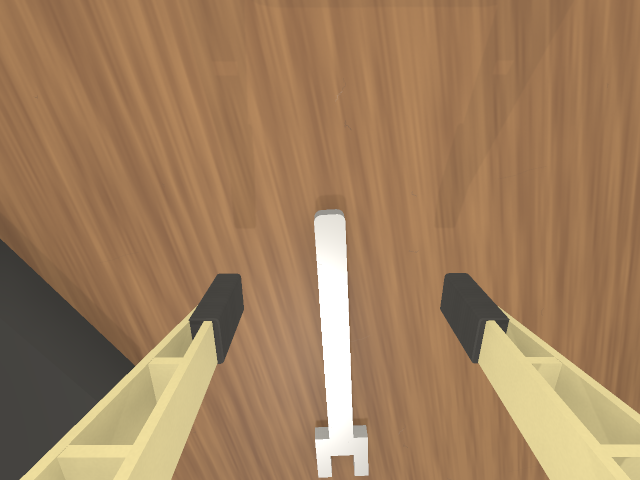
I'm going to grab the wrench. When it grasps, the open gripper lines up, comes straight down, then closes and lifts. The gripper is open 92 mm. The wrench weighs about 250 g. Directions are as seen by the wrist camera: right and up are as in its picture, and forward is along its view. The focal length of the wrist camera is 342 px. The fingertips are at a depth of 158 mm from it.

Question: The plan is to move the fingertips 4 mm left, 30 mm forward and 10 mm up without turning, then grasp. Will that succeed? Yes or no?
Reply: Yes
